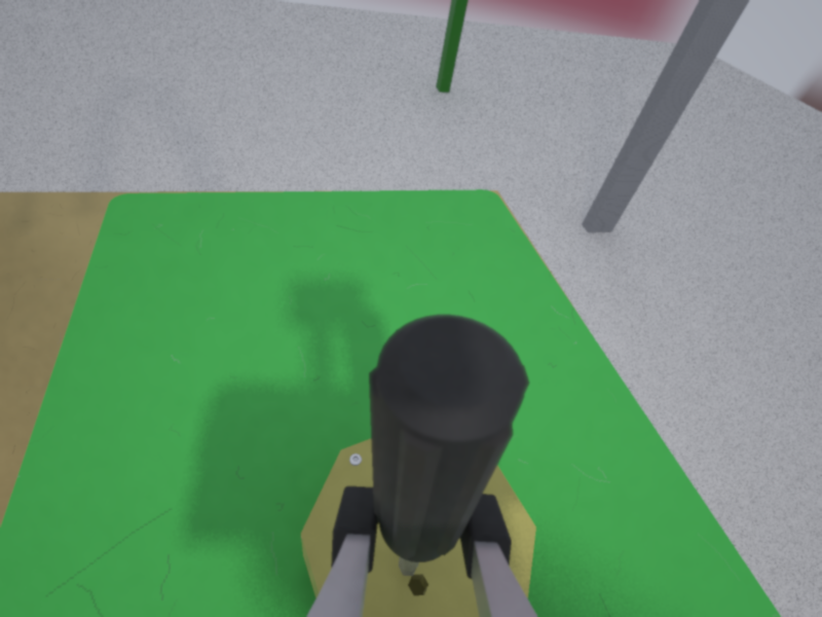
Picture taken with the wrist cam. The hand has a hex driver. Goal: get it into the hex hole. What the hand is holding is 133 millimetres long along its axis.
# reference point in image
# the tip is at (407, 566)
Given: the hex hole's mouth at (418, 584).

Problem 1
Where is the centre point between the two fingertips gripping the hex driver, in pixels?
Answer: (419, 508)
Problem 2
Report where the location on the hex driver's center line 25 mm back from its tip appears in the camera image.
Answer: (411, 549)
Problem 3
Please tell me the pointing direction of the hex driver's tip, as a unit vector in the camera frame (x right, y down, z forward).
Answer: [-0.05, 0.65, 0.76]
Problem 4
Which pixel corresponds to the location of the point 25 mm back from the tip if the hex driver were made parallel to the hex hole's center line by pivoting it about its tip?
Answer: (418, 547)
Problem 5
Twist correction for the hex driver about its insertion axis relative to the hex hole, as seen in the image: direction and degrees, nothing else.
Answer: counterclockwise 6.0°
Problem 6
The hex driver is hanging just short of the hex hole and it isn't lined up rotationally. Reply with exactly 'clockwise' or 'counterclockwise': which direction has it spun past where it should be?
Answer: clockwise
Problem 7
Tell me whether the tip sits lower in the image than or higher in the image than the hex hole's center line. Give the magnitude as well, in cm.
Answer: higher, 0.53 cm
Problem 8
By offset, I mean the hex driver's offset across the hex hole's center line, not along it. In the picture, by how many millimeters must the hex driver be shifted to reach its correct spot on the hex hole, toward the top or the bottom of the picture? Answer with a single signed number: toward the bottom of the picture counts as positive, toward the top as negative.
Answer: +5.3 mm
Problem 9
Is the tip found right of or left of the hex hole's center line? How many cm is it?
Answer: left, 0.42 cm
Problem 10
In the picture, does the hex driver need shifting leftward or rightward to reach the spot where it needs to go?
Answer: It needs shifting rightward.
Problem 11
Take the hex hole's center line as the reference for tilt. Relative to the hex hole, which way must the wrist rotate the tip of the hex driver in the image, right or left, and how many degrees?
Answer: Left, 5.5 degrees
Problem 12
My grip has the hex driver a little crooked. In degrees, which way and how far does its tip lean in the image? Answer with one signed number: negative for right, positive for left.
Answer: -5.5°
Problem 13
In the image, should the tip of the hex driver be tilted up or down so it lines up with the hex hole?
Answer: down
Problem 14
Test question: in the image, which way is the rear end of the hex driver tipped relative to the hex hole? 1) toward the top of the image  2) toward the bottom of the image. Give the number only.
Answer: 2
